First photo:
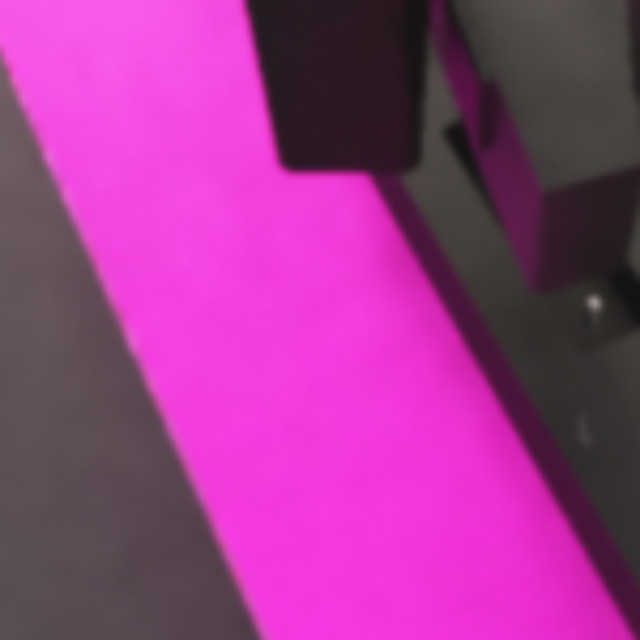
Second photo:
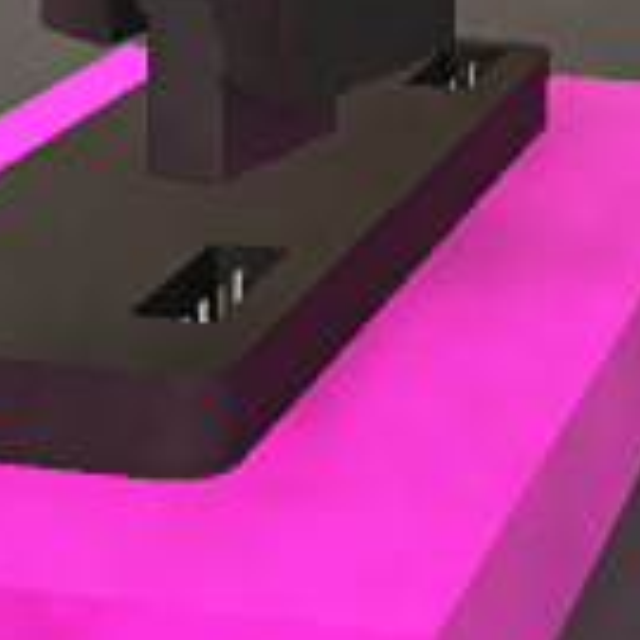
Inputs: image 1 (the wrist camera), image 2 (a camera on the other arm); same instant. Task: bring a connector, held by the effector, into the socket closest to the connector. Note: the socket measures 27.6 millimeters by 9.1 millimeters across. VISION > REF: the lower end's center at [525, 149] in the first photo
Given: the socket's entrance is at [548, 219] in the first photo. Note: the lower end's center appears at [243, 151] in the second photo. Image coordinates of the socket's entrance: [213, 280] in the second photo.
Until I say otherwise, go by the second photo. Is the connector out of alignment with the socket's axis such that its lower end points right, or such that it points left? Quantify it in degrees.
2° left
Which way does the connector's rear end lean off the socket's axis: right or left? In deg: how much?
2° right
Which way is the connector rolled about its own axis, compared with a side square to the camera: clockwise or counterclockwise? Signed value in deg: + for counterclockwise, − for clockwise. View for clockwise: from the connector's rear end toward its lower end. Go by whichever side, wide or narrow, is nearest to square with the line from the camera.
-27
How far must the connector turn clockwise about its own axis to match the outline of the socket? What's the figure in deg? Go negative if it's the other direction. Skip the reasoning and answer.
-9
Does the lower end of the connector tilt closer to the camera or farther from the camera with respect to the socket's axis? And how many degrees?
1° farther
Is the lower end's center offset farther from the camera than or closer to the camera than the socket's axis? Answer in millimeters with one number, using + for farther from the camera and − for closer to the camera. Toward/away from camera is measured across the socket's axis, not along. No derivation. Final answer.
-1.3
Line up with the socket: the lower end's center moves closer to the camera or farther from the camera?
Farther
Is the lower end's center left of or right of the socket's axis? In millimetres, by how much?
3.3 mm right
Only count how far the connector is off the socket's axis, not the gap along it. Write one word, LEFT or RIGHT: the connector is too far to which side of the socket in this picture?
RIGHT
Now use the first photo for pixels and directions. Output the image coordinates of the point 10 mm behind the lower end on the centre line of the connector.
[530, 81]
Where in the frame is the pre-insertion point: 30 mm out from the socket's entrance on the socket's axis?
[583, 17]
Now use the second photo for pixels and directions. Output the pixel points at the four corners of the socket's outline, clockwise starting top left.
[126, 314], [212, 242], [293, 249], [213, 322]
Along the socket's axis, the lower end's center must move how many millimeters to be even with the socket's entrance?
13.9 mm
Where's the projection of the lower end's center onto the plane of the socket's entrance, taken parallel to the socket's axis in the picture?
[245, 284]
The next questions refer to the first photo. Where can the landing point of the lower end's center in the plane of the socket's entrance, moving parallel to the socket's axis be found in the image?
[514, 232]
